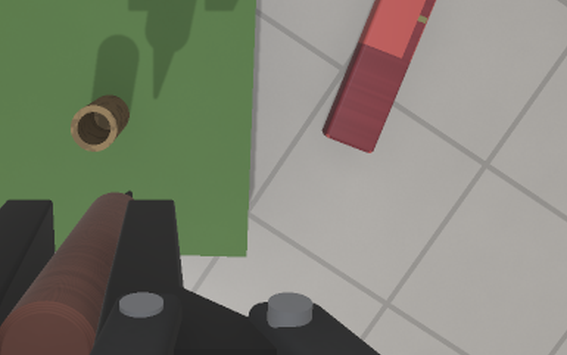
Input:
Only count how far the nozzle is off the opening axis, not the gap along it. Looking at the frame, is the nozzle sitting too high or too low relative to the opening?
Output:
Too low

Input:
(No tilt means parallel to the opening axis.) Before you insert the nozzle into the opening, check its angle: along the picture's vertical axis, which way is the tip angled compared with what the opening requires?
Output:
Down

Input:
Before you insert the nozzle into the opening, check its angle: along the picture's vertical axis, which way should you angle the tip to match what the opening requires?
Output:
Up

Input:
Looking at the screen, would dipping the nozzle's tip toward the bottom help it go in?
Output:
No

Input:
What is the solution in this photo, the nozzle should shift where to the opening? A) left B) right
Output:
A

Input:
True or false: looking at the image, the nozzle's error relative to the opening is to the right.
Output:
True

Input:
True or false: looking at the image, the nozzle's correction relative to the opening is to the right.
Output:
False
